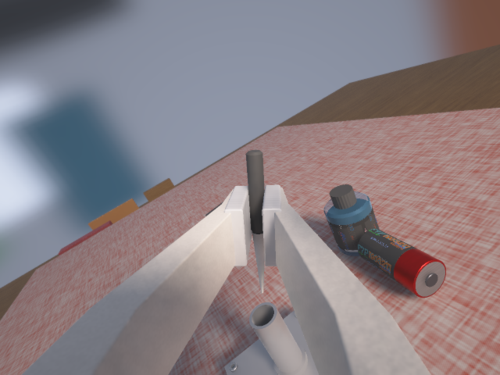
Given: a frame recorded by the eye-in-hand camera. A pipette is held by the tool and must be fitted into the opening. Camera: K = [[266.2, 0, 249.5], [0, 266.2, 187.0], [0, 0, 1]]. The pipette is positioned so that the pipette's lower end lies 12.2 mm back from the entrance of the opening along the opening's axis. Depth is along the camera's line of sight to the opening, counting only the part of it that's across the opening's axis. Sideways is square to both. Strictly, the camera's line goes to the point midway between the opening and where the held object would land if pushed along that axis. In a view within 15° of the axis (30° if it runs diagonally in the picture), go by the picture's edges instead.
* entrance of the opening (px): [262, 315]
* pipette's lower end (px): [262, 292]

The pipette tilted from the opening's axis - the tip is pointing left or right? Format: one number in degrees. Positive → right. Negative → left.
-21.0

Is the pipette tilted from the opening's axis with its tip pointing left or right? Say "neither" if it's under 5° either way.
left
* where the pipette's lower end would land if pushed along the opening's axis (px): [271, 308]
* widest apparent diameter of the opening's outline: 25 px
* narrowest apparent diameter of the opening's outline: 18 px
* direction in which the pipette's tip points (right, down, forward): [0.06, 0.94, 0.34]
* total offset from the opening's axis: 6 mm
